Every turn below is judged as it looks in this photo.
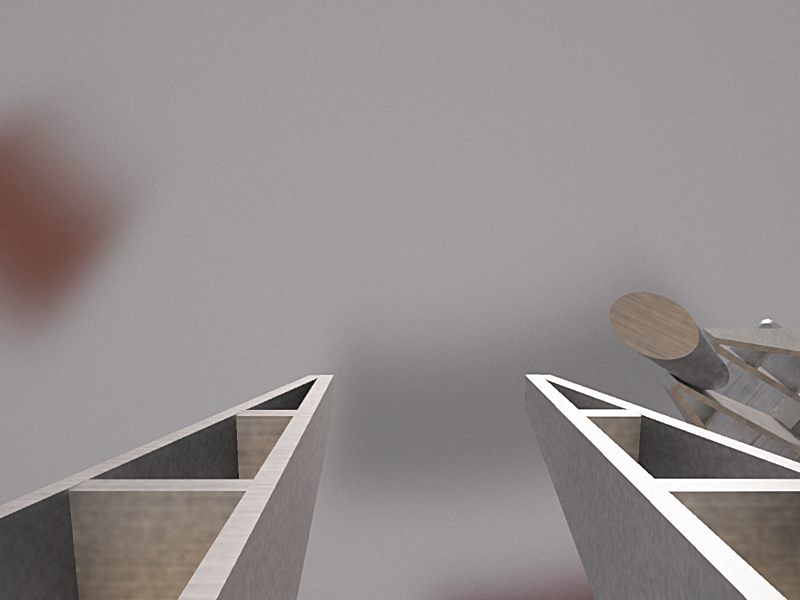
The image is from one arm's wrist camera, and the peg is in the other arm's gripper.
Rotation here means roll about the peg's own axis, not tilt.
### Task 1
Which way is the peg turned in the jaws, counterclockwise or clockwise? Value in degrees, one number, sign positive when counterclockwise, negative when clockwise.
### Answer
12
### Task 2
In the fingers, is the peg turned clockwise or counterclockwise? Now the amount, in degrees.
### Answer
counterclockwise, 12°
